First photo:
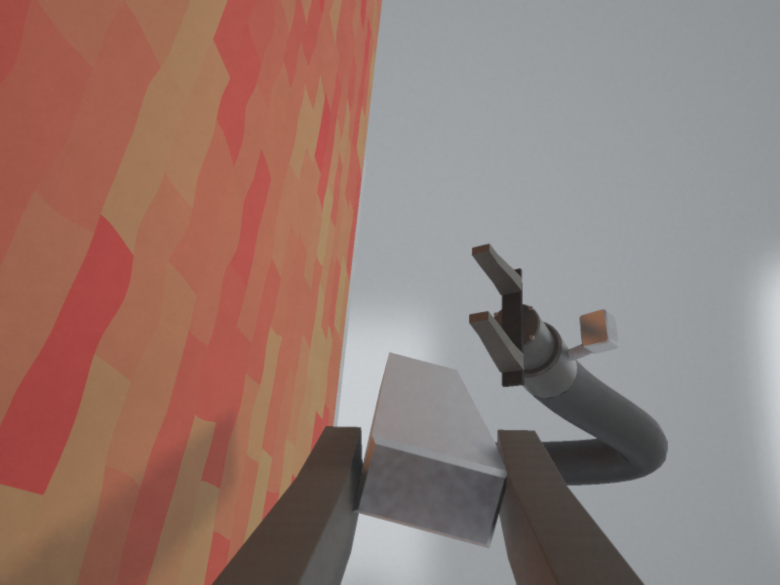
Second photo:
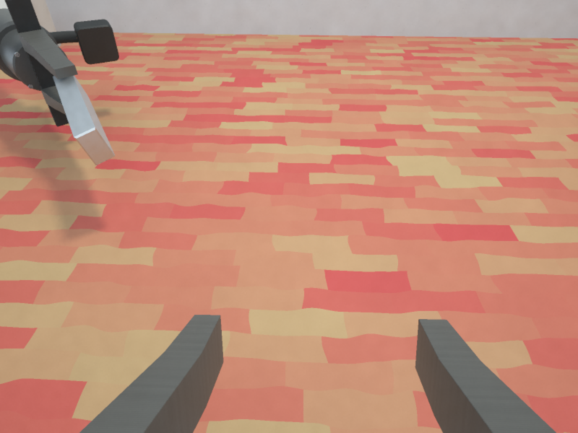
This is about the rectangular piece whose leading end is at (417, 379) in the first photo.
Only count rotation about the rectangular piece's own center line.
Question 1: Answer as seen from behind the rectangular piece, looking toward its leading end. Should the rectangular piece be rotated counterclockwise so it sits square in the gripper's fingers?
Yes

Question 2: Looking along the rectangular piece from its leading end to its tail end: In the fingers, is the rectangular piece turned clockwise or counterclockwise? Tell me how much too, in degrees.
14.7° counterclockwise

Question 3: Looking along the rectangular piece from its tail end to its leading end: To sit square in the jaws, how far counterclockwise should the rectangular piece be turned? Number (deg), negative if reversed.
14.7

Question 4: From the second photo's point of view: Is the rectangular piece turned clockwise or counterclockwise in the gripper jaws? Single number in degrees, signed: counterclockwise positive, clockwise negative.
14.7
